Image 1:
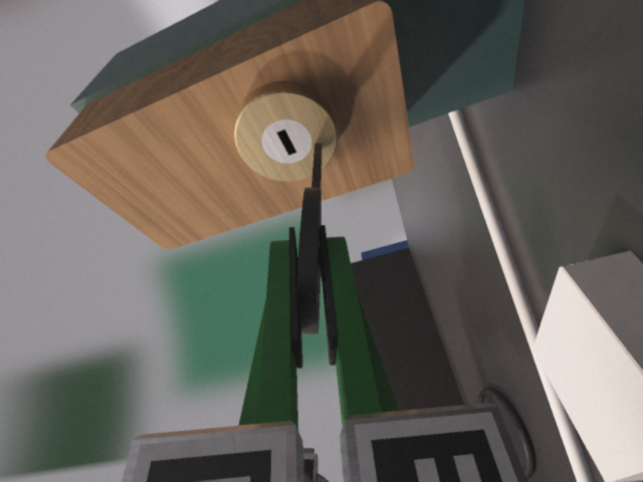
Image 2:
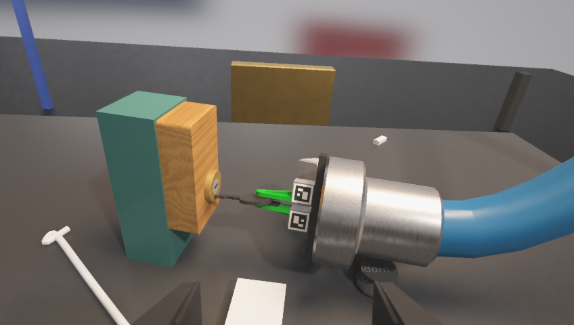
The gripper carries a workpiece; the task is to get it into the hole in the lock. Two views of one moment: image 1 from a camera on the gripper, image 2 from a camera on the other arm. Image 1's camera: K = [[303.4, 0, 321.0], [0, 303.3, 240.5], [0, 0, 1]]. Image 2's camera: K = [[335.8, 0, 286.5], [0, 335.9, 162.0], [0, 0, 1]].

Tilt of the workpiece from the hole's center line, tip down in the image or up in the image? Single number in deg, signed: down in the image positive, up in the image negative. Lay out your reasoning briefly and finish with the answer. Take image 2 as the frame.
Tip at [214, 196]
30 mm back along its center line: [249, 198]
If it were straight, that would be at [249, 202]
The difference has a component of 3.5 px up in the image
At about 1.25 px/mm, that's 3.5 / 1.25 = 2.8 mm
Its tail end leans asin(2.8 / 30) = 5° that way, so its tip points down in the image
Answer: 5
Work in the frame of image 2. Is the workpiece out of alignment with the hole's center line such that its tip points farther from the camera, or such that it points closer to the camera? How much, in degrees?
farther, 4°
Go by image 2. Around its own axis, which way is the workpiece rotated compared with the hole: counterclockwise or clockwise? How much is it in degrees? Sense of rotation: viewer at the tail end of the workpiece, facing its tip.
clockwise, 20°
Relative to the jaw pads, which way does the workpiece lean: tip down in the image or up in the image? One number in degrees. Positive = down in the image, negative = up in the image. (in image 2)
6
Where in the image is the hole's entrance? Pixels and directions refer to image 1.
[287, 142]
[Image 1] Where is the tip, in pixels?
[318, 147]
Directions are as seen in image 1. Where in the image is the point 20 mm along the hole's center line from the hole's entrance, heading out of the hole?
[287, 195]
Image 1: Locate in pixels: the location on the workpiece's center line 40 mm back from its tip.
[311, 281]
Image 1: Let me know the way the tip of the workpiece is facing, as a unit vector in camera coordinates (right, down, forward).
[0.03, -0.80, 0.60]
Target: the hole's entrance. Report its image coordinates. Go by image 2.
[216, 186]
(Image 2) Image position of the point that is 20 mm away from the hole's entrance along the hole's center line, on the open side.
[239, 190]
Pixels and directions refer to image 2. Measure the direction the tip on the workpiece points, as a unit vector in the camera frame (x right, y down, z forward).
[-0.98, -0.05, 0.18]
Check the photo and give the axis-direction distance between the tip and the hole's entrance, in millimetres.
0.3 mm
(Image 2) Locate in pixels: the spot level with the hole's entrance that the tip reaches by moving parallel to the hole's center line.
[214, 196]
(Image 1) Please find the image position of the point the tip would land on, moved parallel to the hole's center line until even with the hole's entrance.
[318, 146]
